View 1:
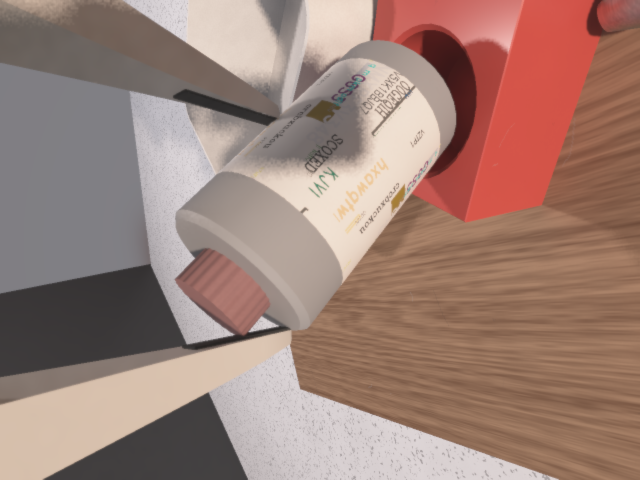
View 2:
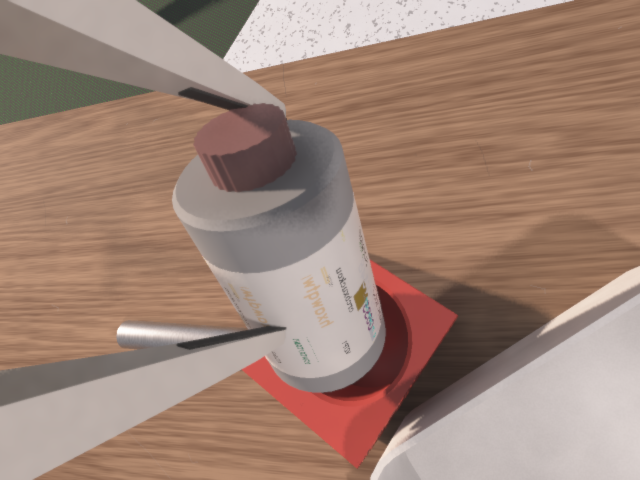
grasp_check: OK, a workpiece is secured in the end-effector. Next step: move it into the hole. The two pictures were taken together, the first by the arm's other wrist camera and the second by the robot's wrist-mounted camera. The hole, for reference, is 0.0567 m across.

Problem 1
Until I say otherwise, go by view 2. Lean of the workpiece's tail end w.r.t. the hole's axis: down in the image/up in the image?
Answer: up
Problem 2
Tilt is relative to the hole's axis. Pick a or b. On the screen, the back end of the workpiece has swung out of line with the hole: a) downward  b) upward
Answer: b
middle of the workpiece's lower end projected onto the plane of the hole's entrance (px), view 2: (336, 336)
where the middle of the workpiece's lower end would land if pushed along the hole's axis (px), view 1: (424, 102)
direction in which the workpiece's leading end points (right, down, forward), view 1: [0.59, -0.70, 0.40]
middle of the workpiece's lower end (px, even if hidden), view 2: (326, 337)
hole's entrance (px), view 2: (345, 337)
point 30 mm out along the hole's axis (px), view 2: (326, 340)
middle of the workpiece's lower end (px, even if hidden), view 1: (395, 103)
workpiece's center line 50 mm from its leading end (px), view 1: (318, 187)
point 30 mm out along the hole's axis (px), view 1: (357, 107)
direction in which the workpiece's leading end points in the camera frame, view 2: [0.24, 0.70, 0.67]
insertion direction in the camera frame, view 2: [0.31, 0.18, 0.93]
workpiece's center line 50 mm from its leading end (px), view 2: (293, 260)
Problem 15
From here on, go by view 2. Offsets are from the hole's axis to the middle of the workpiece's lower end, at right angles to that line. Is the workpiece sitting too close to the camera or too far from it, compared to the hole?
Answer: Too far
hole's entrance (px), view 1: (416, 105)
